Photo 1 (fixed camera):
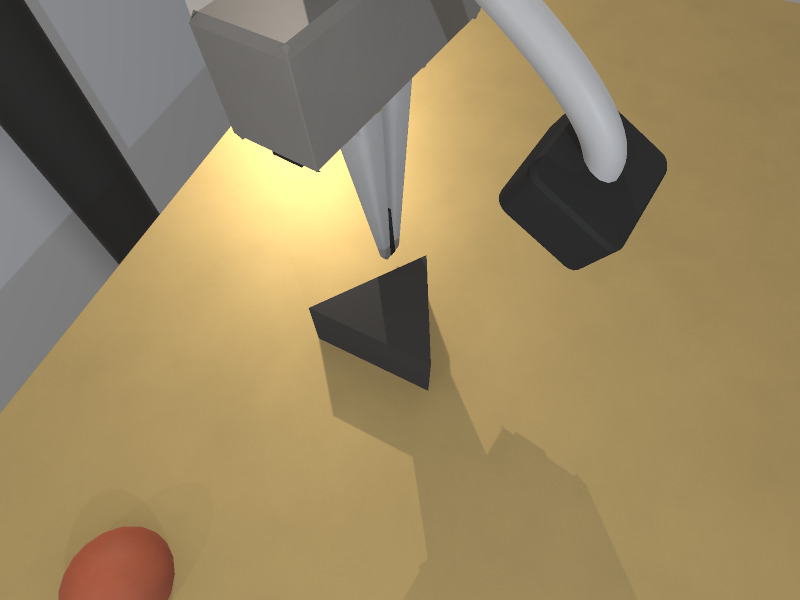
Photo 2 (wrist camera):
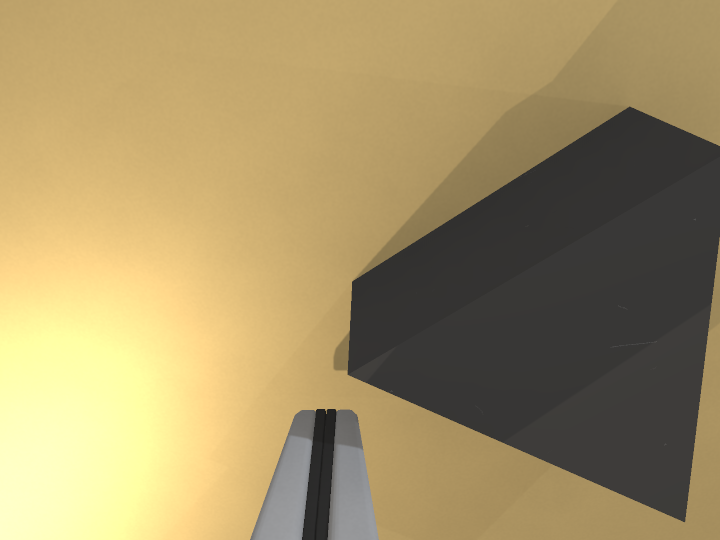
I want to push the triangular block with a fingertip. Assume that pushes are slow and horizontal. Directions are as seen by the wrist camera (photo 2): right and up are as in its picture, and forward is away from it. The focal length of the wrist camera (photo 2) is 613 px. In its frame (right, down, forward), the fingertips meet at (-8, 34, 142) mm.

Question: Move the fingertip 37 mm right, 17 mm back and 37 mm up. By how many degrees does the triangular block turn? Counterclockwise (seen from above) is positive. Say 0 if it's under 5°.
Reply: -28

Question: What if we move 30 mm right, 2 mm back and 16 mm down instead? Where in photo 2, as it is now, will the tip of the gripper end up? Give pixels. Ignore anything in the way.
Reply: (455, 489)
